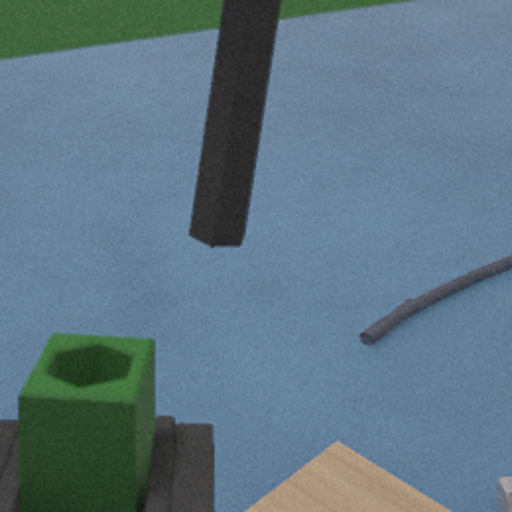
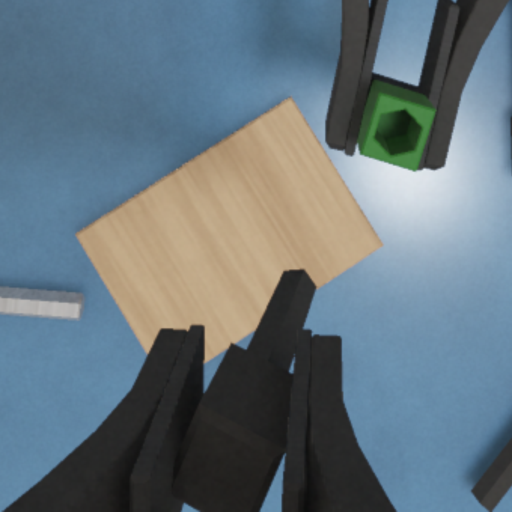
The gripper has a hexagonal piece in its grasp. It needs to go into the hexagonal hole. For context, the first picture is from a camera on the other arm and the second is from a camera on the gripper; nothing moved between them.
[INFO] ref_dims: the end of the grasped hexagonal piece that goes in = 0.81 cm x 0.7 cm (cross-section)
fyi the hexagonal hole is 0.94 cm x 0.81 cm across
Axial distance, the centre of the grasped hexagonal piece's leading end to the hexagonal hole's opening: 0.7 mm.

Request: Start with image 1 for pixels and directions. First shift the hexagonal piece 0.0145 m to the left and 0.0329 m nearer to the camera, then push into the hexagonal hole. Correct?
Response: No. Swing the hexagonal piece's rear end 8° to the left and 4° further from the camera, pivoting on its tip. Twist it 6° anticlockwise, as seen from its rear end. Then make that move, and slide it straight in.
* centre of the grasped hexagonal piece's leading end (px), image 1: (217, 235)
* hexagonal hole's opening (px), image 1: (90, 362)
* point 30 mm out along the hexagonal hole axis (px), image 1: (90, 68)
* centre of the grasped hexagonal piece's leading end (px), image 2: (296, 288)
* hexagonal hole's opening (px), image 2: (398, 132)
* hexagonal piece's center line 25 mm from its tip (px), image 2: (274, 342)
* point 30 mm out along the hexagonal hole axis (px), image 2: (419, 181)
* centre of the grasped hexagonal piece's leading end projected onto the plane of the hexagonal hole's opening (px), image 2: (296, 286)
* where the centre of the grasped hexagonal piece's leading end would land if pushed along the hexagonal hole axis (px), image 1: (217, 240)

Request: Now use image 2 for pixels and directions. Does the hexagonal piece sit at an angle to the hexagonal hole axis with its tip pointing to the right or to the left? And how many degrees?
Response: 6° right

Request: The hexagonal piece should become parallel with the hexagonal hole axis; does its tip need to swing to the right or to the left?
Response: left
